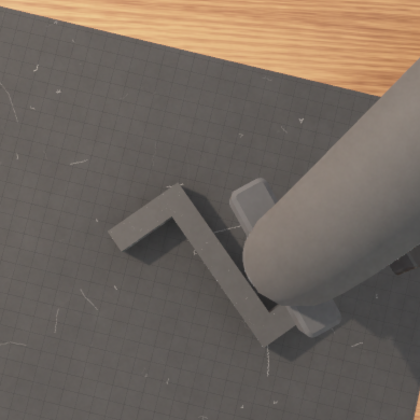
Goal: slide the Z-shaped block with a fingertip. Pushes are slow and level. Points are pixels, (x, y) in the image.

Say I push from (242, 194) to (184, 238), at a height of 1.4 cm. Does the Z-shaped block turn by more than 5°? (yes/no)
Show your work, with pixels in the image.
In the image, it goes mostly left.
The center of mass is at (220, 264).
The push's line passes above the center of mass.
Pushing left, above the center of mass, turns it counterclockwise.
Answer: yes
